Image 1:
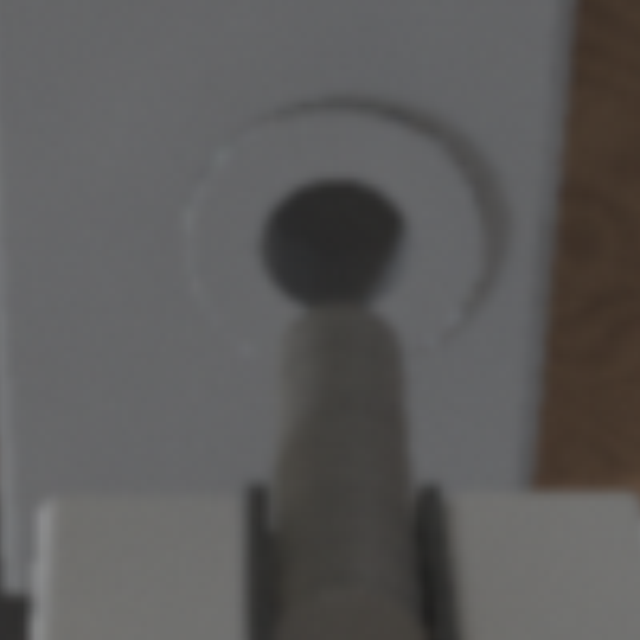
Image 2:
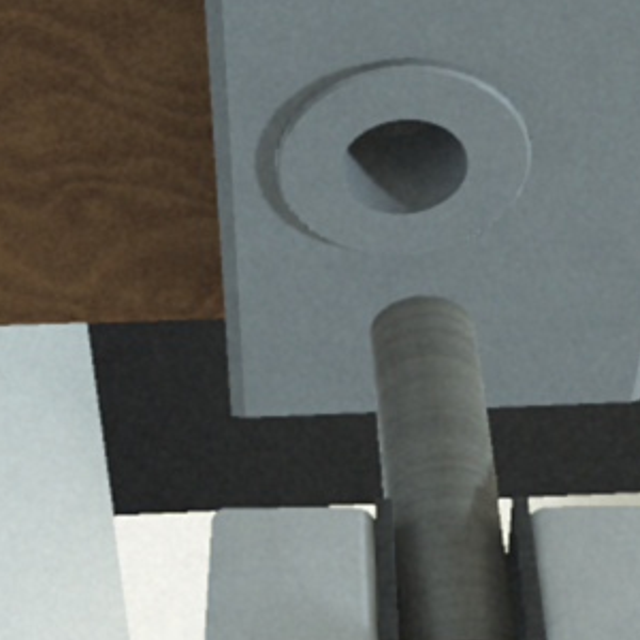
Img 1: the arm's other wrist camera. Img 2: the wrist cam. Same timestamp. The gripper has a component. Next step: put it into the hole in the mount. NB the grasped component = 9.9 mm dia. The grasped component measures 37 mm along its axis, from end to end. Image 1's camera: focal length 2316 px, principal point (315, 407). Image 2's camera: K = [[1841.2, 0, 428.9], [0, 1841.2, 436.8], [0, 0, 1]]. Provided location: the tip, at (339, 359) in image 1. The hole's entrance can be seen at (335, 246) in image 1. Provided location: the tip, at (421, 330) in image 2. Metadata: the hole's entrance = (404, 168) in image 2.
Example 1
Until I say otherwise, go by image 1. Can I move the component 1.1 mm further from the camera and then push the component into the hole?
Yes. It's already straight, so go ahead.
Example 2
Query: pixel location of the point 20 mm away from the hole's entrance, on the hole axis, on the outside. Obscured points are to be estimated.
(339, 365)
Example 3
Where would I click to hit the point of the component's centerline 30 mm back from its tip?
(345, 587)
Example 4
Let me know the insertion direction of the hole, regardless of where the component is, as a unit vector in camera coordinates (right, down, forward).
[-0.01, -0.52, 0.85]
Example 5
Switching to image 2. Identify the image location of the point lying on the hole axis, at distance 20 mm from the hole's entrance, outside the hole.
(421, 315)
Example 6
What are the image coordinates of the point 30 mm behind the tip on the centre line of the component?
(452, 598)
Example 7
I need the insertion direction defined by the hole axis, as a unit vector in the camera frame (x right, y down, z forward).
[-0.09, -0.78, 0.62]
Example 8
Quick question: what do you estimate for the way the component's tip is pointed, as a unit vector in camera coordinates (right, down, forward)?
[-0.09, -0.78, 0.62]
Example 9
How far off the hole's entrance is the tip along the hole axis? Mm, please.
21.0 mm
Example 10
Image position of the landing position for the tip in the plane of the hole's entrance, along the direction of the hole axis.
(404, 176)
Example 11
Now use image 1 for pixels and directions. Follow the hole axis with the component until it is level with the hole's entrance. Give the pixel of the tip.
(335, 235)
